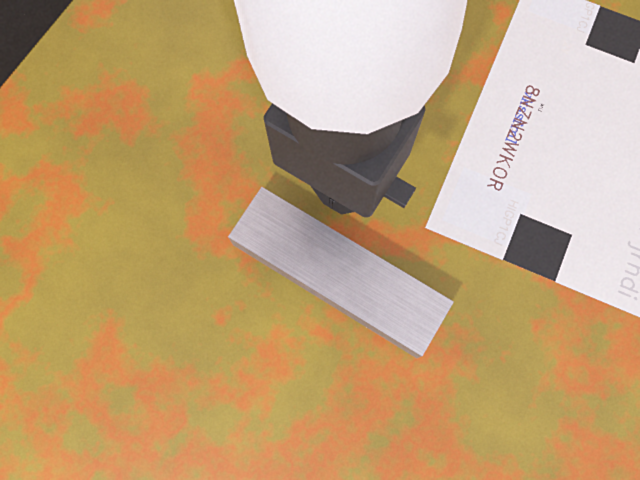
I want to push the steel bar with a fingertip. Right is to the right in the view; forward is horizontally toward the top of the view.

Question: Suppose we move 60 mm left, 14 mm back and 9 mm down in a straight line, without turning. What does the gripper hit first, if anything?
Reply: The steel bar
